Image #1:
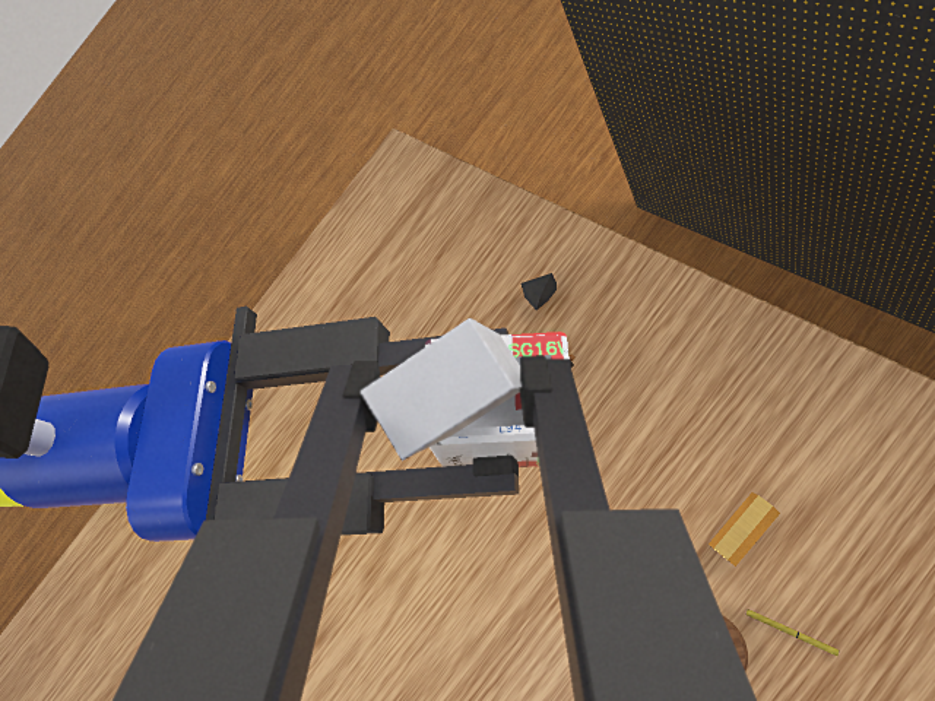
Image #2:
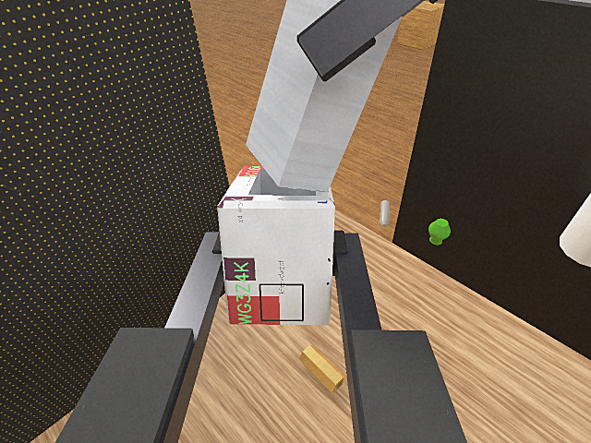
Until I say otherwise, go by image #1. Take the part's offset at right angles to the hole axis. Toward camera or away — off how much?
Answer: 1.2 mm away from the camera.
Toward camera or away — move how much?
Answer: 1.2 mm toward the camera.
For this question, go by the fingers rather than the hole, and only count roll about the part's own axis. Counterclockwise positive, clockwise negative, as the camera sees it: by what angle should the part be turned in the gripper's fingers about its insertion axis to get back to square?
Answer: -31°
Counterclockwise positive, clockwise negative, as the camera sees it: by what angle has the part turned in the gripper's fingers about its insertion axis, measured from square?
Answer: 31°
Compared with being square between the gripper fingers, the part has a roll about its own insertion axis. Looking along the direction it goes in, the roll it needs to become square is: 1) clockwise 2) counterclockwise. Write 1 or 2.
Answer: 1
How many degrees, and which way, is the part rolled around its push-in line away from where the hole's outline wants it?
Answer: 29° counterclockwise.
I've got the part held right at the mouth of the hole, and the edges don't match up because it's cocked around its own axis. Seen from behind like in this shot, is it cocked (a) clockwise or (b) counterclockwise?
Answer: b
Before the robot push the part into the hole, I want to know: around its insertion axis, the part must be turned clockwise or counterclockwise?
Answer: Clockwise
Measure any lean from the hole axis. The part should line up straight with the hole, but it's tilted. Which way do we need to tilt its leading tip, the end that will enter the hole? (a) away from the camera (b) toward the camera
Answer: b
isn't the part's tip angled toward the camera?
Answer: no
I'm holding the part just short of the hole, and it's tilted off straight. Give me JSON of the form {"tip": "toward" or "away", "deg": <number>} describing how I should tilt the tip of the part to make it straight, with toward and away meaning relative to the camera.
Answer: {"tip": "toward", "deg": 19}
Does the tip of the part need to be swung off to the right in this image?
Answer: No.
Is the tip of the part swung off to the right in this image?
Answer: Yes.
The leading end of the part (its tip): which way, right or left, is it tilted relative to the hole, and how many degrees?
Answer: Right, 9°
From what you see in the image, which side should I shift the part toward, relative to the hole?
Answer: The right
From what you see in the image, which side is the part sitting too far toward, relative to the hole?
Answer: The left
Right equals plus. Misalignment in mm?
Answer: -7.4 mm
